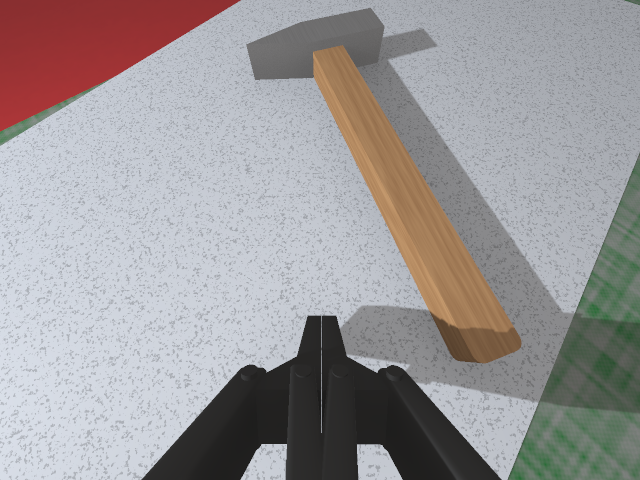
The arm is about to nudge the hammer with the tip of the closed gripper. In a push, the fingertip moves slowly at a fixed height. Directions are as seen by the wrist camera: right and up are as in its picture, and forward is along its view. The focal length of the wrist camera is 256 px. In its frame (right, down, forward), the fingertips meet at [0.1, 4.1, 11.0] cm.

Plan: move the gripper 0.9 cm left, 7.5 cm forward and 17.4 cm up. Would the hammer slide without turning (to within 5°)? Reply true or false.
false
